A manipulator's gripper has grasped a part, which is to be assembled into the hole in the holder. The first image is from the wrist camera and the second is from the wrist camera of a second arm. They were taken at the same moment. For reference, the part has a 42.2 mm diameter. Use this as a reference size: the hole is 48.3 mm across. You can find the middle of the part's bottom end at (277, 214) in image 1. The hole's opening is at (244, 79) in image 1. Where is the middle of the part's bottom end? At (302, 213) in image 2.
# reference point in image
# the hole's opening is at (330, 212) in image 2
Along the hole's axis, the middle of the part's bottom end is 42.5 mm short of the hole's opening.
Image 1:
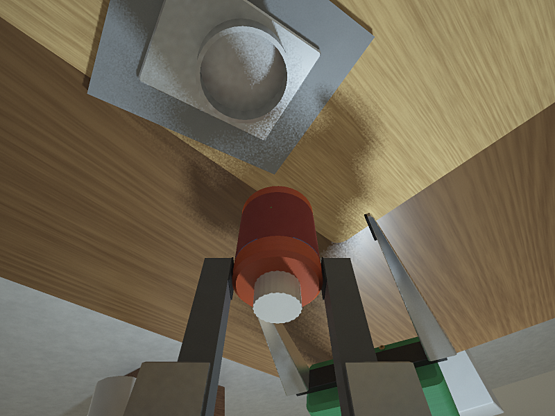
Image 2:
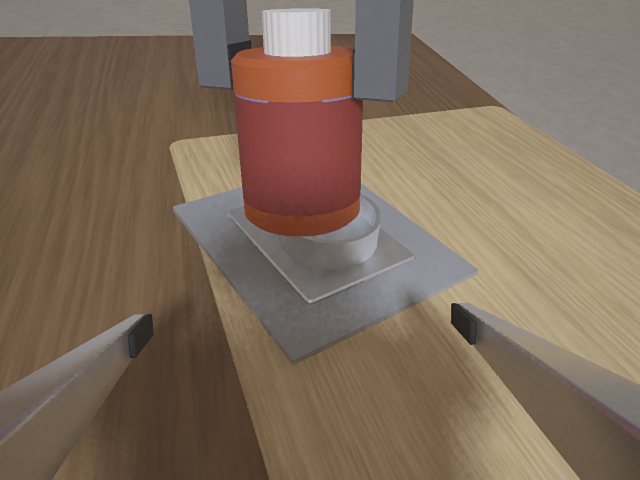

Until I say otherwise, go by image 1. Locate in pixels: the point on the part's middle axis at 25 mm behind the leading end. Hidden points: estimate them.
(277, 241)

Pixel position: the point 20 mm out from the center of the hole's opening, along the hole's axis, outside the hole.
(246, 94)

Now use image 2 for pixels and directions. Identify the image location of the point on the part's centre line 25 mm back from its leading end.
(300, 147)

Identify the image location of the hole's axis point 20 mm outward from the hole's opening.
(332, 179)

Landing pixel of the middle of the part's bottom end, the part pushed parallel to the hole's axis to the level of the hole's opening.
(299, 297)

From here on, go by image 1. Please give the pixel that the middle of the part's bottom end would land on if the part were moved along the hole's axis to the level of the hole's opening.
(269, 172)

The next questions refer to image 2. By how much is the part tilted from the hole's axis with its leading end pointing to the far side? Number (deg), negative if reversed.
-10

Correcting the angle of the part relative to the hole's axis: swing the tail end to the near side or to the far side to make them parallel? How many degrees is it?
10° to the near side

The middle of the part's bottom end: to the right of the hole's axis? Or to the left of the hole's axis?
left

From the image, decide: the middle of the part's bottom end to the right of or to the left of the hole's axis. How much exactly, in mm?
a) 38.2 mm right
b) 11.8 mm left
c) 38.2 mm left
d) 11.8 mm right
b

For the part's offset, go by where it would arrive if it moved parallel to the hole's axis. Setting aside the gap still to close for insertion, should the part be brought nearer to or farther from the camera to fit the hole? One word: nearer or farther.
farther

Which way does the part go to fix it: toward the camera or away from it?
Away from the camera, 65.1 mm.

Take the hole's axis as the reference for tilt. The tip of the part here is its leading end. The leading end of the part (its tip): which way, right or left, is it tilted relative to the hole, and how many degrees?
Right, 4°

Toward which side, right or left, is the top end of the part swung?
left

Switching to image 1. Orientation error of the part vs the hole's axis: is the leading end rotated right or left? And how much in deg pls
6° right

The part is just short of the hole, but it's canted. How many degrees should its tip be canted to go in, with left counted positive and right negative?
+6°
